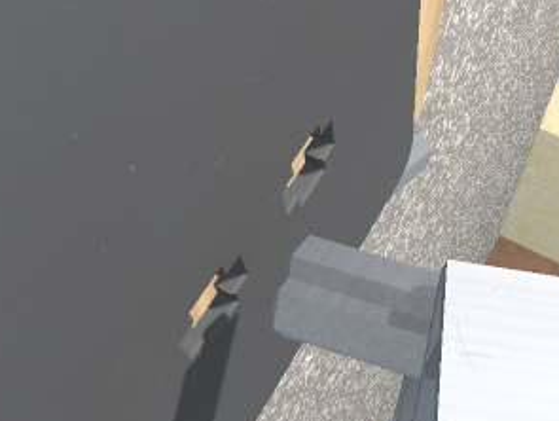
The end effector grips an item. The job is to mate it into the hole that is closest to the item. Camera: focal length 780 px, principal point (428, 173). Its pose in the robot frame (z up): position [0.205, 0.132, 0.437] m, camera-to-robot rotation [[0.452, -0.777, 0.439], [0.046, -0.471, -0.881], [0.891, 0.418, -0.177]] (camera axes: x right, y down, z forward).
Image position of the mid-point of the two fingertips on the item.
(488, 307)
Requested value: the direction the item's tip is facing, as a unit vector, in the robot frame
[-0.16, -0.04, -0.99]
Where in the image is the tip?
(289, 283)
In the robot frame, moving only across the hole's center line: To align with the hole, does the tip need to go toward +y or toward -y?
-y
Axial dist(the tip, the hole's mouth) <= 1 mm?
no
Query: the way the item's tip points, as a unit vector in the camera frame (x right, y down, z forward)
[-0.95, -0.27, 0.14]
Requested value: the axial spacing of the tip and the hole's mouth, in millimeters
8
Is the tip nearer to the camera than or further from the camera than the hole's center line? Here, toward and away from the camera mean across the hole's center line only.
nearer
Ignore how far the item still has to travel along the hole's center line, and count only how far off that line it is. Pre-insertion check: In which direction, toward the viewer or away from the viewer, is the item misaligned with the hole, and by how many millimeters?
Toward the viewer, 3 mm
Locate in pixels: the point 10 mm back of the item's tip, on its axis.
(369, 308)
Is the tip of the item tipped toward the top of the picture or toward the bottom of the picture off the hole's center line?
down
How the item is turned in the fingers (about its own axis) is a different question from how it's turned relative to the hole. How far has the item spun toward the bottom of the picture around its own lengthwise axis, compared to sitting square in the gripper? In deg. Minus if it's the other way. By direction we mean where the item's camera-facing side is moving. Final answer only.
-25.8
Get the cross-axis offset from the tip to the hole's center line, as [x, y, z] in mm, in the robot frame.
[-5.6, -4.5, 0.0]
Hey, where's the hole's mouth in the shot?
(215, 307)
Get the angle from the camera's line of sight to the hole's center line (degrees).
70.7
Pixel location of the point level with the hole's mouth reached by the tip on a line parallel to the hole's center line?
(235, 255)
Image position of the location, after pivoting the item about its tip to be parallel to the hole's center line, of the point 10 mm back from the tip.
(364, 321)
